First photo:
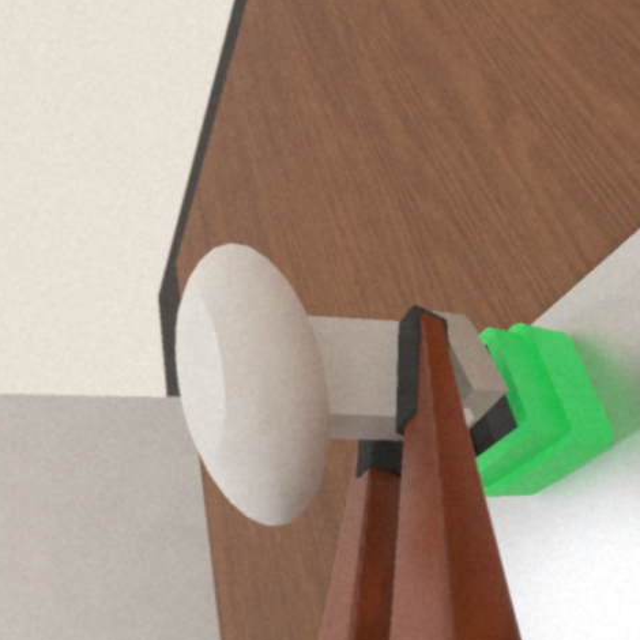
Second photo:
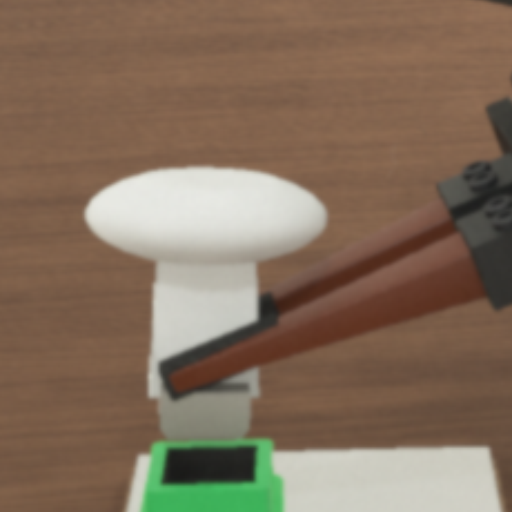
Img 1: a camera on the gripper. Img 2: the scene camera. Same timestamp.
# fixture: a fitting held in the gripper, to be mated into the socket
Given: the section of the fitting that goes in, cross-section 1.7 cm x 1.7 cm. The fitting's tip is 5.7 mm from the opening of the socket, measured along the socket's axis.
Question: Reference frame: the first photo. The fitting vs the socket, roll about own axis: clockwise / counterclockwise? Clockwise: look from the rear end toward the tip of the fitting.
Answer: counterclockwise
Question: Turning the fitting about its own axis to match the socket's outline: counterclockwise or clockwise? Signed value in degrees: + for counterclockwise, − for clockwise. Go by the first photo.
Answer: -5
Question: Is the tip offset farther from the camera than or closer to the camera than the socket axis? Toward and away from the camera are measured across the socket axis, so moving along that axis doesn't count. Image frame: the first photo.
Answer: closer
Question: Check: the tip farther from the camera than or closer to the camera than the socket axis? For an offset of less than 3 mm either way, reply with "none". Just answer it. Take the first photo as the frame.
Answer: closer
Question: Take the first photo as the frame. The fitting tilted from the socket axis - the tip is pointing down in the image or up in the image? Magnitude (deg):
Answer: up, 3°
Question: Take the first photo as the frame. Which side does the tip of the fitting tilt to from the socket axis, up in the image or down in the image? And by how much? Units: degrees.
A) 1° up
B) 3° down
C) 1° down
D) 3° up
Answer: D
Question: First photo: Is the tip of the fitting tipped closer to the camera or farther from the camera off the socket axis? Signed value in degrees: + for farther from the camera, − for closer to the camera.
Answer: 2
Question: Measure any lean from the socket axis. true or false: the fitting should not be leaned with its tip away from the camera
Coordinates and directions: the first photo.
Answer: true
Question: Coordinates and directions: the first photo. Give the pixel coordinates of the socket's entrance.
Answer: (472, 408)
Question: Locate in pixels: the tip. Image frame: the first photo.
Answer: (468, 381)
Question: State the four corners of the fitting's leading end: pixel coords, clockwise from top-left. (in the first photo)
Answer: (474, 327), (508, 389), (462, 435), (433, 374)
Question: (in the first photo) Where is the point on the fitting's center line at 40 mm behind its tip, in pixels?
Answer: (266, 372)
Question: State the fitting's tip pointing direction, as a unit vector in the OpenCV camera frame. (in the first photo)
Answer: [0.77, 0.06, 0.63]
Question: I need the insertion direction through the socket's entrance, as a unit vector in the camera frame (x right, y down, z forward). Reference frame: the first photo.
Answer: [0.79, 0.11, 0.60]
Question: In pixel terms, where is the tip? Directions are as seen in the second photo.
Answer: (203, 425)
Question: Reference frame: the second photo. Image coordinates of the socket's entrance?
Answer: (210, 465)
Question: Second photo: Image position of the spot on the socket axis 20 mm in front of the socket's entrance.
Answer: (205, 368)
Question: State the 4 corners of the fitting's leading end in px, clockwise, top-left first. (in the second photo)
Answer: (165, 411), (237, 411), (241, 439), (167, 439)
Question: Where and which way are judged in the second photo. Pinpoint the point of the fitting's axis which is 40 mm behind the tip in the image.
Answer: (207, 229)
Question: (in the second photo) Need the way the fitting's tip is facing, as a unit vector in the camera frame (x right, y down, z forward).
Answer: [-0.04, 0.93, 0.37]
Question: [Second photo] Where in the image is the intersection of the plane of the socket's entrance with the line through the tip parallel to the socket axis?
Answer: (204, 451)
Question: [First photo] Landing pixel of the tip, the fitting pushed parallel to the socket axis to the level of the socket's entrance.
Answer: (491, 384)
